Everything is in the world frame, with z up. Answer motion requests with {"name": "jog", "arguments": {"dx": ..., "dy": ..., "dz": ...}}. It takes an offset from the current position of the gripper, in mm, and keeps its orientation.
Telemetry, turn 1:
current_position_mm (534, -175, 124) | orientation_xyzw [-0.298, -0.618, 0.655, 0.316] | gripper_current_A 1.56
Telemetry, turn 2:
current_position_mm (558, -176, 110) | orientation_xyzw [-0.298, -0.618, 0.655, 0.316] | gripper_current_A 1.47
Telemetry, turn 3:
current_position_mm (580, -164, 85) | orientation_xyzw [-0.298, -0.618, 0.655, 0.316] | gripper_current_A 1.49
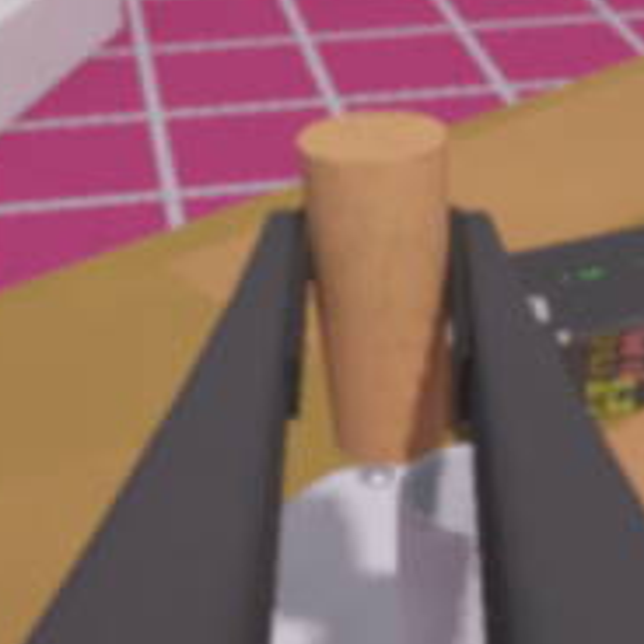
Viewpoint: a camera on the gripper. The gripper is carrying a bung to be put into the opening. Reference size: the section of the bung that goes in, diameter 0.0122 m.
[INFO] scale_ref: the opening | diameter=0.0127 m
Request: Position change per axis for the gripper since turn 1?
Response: (46, 11, -39)
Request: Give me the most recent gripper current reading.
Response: 1.49 A
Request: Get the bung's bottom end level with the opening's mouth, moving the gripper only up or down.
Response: {"name": "jog", "arguments": {"dx": 0, "dy": 0, "dz": -8}}
